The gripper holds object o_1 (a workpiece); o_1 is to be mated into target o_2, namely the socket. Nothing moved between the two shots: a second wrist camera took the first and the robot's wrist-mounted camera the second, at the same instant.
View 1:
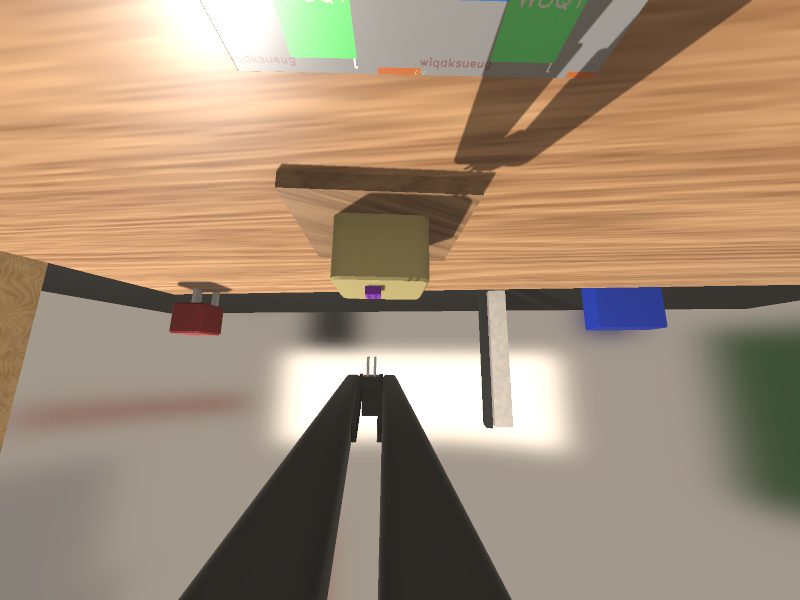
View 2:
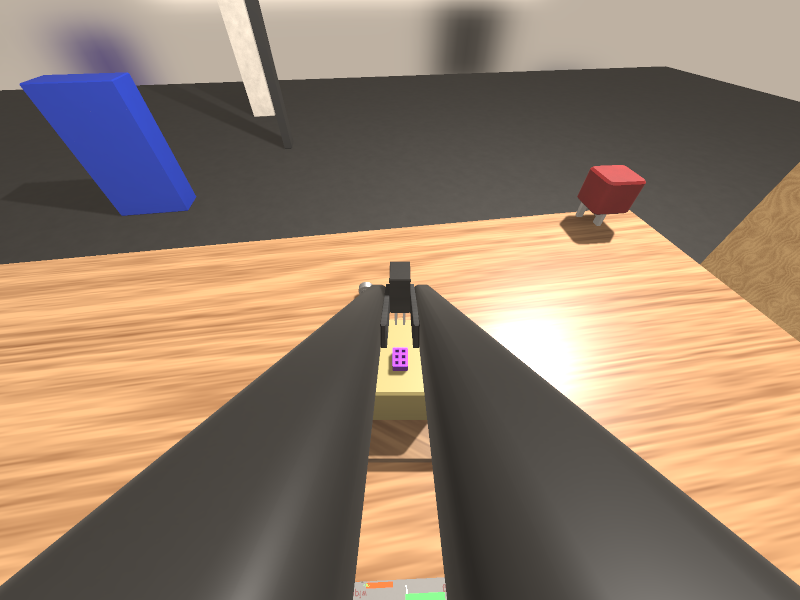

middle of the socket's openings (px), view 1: (373, 296)
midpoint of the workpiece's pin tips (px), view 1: (371, 356)
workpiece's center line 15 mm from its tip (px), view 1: (371, 387)
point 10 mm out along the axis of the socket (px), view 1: (372, 315)
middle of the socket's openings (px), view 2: (400, 356)
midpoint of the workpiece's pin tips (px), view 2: (400, 318)
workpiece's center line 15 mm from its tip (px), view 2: (399, 293)
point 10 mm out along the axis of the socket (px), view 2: (400, 346)
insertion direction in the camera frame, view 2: [0.00, 0.68, 0.74]
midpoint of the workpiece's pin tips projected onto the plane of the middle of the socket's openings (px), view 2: (400, 355)
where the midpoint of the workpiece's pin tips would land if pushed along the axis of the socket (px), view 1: (373, 296)
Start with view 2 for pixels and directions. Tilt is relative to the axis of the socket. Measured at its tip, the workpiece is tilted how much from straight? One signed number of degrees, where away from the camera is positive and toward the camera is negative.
-3°
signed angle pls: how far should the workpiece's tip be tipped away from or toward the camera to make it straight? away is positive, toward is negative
+3°
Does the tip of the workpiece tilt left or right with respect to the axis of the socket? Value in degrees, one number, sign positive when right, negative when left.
0
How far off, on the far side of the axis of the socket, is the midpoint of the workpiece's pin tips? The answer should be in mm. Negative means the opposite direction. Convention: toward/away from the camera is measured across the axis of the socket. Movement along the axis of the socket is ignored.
0.7
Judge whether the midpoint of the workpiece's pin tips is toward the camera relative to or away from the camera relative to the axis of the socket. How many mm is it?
0.7 mm away
